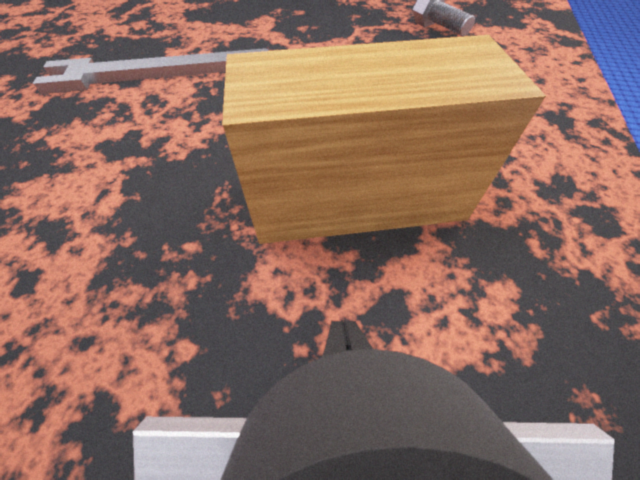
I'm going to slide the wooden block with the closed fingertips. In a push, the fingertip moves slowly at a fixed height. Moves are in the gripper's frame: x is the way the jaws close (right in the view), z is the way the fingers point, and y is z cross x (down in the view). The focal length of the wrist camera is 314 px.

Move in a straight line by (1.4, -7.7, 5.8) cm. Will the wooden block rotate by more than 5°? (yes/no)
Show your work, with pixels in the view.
The push goes from (343, 328) to (359, 191).
In the view, it goes mostly up.
The center of mass is at (364, 148). Projected to the push's height, it's at (358, 193).
The push's line passes through the center of mass.
Pushing up, through the center of mass, slides it with almost no turn.
Answer: no
